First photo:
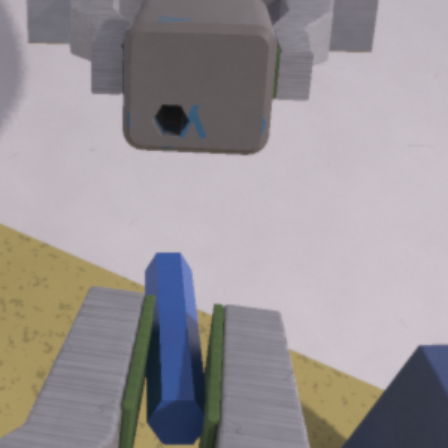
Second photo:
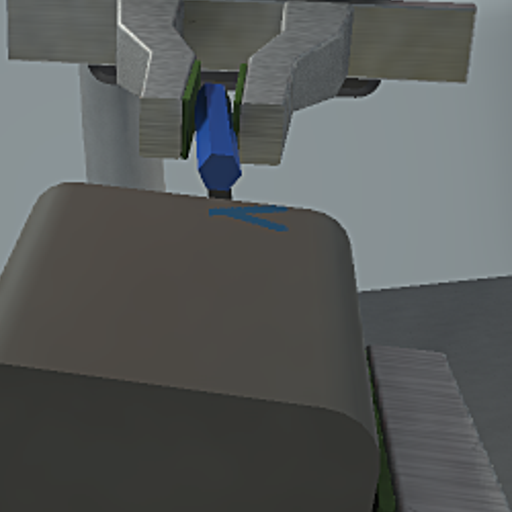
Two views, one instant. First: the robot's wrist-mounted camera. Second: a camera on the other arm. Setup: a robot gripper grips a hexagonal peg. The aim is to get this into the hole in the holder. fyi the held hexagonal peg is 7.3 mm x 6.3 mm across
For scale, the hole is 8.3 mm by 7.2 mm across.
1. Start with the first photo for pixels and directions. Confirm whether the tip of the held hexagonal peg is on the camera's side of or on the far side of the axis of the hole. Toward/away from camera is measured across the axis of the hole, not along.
far side
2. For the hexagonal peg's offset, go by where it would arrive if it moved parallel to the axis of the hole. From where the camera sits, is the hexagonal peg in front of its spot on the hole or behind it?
behind
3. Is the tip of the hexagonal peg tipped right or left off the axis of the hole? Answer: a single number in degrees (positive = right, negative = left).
-5
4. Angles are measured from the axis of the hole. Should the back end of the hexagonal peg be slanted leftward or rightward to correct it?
It should be slanted leftward.
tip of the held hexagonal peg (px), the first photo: (168, 270)
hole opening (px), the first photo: (170, 120)
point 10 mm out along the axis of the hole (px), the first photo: (168, 134)
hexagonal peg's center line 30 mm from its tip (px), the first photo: (175, 385)
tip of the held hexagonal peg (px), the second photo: (219, 172)
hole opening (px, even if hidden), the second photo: (224, 373)
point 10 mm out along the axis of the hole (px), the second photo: (227, 328)
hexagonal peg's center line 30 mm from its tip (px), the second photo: (213, 111)
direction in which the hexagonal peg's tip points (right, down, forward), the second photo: [-0.07, 0.40, -0.91]
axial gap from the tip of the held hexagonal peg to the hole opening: 66.2 mm
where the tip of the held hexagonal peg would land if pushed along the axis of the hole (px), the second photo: (194, 393)
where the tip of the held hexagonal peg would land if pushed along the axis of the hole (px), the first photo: (183, 134)
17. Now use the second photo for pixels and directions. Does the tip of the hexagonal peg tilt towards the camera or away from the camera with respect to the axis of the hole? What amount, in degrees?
0 deg
